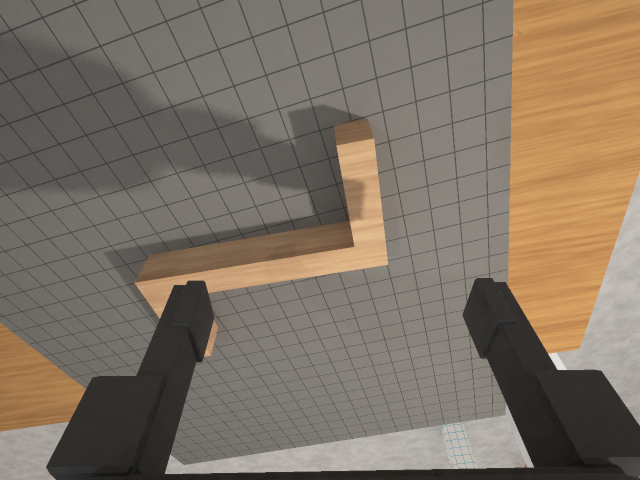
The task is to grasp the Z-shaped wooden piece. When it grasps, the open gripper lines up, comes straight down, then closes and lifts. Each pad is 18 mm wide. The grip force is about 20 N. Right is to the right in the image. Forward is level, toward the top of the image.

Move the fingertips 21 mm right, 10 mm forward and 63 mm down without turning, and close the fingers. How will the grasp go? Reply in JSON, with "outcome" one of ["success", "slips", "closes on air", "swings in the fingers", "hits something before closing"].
{"outcome": "success"}

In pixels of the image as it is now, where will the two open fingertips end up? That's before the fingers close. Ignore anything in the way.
(276, 190) and (472, 190)
